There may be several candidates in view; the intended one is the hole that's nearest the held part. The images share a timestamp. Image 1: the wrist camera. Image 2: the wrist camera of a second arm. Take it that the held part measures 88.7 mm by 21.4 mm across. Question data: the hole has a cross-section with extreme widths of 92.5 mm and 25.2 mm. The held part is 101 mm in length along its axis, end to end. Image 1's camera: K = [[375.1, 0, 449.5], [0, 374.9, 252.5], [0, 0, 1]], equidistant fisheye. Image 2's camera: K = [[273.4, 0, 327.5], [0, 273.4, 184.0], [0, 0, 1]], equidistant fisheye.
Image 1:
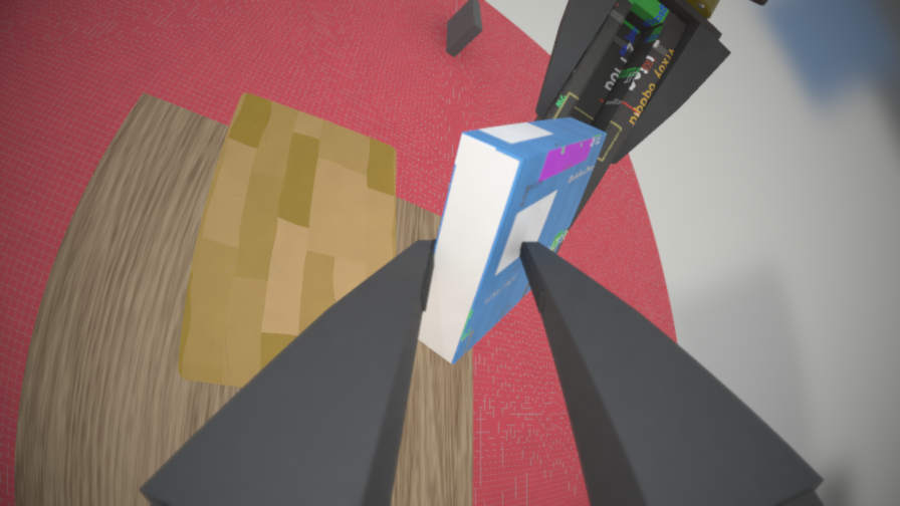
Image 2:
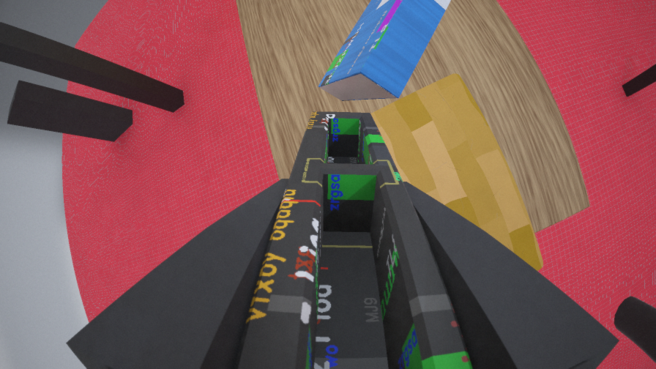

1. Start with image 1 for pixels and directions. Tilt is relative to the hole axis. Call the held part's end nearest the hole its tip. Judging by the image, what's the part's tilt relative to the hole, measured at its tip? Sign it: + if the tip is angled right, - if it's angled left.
34°
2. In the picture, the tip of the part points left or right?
right
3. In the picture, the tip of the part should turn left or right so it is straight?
left
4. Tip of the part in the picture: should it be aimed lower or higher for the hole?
lower
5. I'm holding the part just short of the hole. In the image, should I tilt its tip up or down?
Down
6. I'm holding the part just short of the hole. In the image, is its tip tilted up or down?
Up
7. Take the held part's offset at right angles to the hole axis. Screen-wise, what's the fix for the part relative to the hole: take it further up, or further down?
Take it further down on the screen.
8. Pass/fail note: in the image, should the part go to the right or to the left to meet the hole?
To the left
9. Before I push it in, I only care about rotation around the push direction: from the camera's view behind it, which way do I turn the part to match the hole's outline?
Clockwise
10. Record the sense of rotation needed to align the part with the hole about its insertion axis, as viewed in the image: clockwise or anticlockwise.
clockwise
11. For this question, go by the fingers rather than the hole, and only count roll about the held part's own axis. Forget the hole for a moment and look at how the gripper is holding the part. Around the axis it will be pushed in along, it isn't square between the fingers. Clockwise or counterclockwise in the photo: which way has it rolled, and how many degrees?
clockwise, 15 degrees
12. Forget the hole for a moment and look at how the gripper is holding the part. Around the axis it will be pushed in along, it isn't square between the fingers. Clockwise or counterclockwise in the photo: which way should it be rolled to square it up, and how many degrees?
counterclockwise, 15 degrees
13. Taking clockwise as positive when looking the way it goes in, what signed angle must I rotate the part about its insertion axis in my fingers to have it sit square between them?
-15°
